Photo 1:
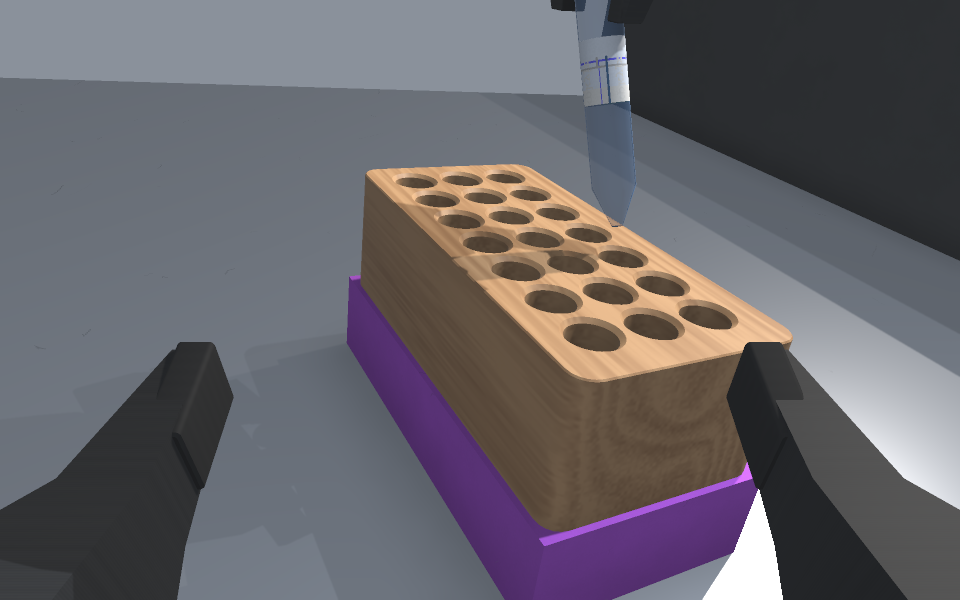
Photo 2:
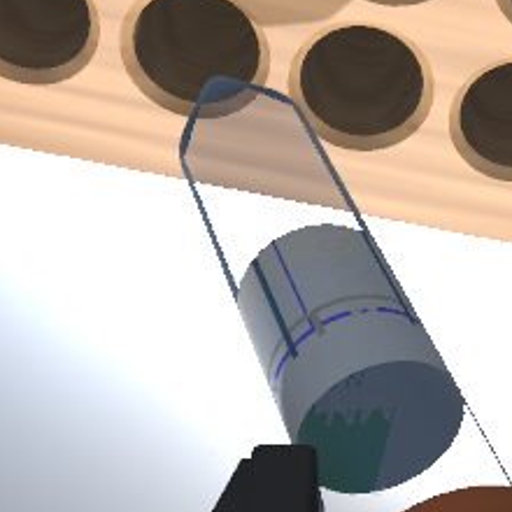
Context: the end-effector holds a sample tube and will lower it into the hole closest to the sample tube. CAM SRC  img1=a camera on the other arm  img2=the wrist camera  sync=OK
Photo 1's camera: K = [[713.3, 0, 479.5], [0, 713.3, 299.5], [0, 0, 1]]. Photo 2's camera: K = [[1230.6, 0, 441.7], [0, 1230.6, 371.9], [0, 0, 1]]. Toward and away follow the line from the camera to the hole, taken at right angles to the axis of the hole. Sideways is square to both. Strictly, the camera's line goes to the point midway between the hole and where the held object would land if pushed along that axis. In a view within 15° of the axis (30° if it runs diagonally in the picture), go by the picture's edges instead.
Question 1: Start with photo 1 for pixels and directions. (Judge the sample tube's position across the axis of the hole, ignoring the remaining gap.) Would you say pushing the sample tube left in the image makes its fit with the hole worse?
Yes
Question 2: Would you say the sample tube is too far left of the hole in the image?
Yes
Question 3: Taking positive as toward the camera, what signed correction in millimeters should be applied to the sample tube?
+2.8 mm
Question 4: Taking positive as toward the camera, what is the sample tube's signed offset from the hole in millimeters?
-2.8 mm
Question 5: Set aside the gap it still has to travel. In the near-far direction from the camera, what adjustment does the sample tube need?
Move it nearer the camera.
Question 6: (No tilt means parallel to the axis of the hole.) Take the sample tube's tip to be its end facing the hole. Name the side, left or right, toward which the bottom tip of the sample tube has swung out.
right
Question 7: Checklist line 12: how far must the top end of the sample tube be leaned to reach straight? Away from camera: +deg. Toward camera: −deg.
-12°
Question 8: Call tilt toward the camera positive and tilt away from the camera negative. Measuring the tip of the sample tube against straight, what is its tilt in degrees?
+12°
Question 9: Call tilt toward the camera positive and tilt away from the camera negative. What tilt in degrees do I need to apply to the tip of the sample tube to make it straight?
-12°
